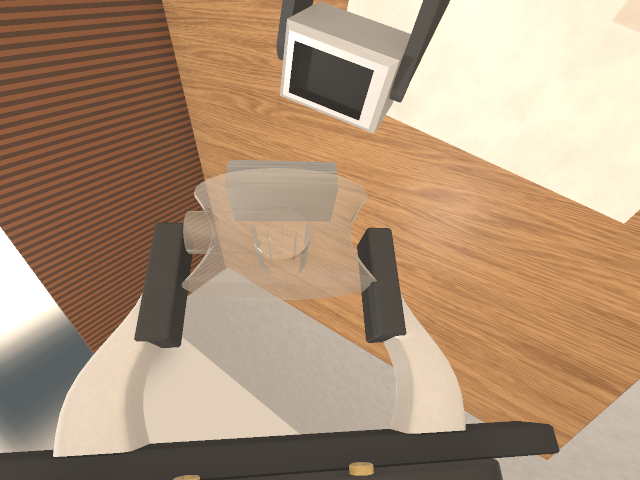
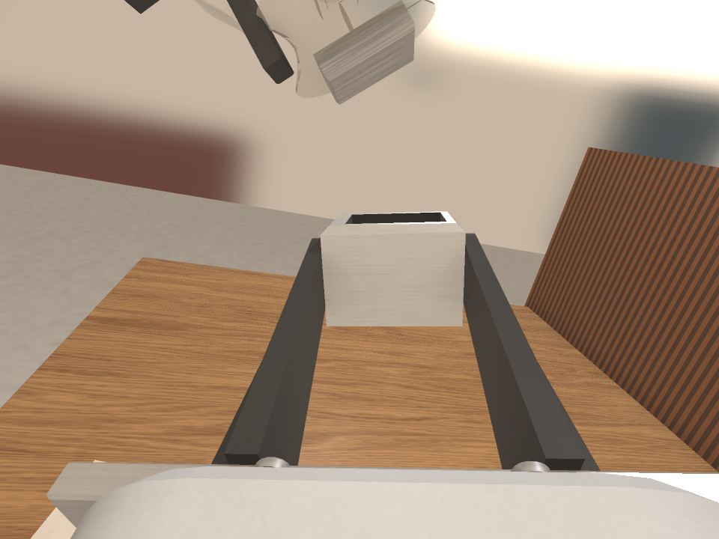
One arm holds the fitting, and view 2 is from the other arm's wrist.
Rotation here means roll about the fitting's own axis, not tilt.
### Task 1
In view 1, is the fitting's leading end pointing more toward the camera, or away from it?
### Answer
Away
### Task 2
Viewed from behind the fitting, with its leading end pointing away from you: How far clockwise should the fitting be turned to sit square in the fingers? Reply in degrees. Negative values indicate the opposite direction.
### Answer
3
